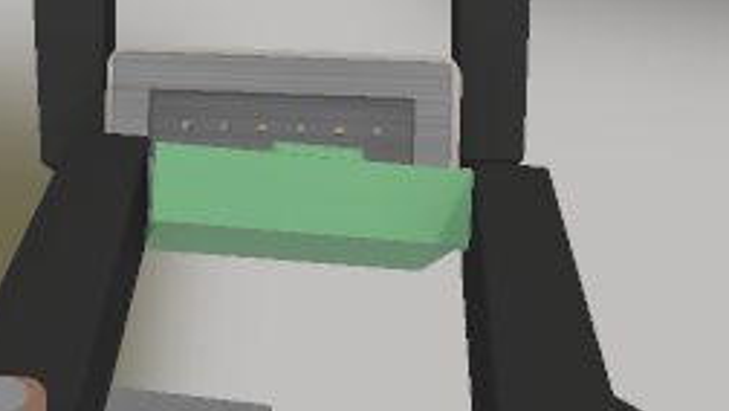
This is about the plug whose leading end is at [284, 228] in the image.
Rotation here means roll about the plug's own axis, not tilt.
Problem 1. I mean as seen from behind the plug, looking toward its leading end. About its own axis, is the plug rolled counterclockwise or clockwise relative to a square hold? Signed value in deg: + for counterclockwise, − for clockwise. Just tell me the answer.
+2
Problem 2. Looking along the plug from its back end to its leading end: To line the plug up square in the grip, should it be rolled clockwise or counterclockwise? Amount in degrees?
2° clockwise
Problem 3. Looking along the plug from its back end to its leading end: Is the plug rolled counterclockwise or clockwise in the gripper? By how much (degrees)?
2° counterclockwise
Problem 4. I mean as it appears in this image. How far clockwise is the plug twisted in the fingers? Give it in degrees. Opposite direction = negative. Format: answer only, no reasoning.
-2
